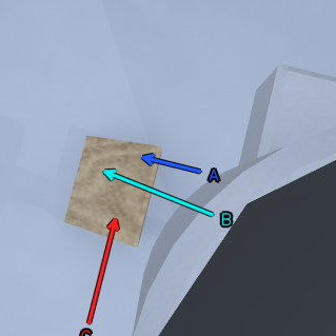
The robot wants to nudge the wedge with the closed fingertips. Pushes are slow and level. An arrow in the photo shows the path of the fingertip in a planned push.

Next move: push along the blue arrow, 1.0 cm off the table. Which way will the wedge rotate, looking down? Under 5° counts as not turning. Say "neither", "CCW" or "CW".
CCW
